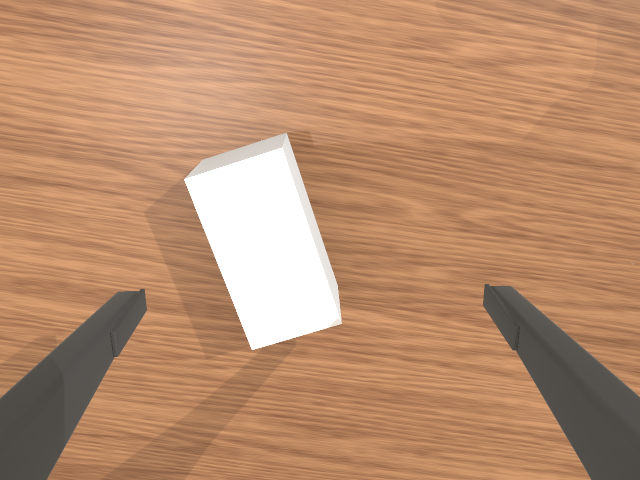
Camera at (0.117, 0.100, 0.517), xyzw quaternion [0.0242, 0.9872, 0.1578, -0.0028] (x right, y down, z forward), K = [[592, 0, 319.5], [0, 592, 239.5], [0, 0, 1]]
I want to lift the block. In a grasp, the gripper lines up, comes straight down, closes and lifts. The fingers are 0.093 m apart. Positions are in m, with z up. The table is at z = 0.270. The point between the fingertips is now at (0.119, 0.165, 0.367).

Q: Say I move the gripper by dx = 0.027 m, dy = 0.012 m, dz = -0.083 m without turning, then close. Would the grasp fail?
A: No

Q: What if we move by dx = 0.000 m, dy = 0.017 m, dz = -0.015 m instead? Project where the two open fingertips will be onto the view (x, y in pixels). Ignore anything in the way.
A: (166, 332) and (468, 327)

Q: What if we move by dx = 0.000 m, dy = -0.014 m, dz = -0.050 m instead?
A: (178, 205) and (445, 201)
